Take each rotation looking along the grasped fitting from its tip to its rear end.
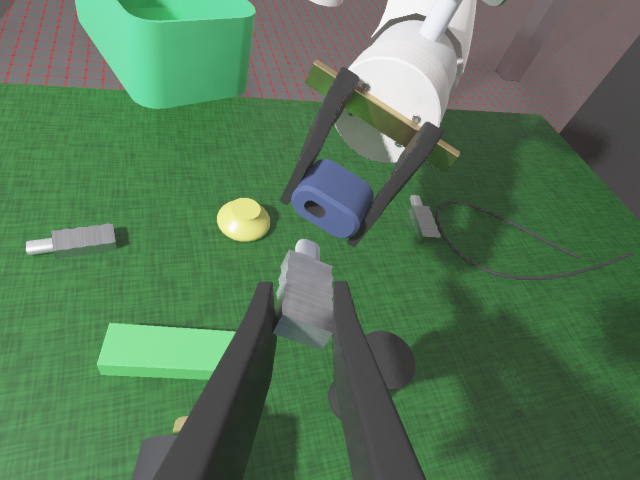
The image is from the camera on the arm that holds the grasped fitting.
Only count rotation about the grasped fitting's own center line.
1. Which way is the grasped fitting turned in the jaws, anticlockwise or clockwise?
Anticlockwise

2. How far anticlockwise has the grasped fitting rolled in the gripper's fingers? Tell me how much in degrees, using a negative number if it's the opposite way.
25
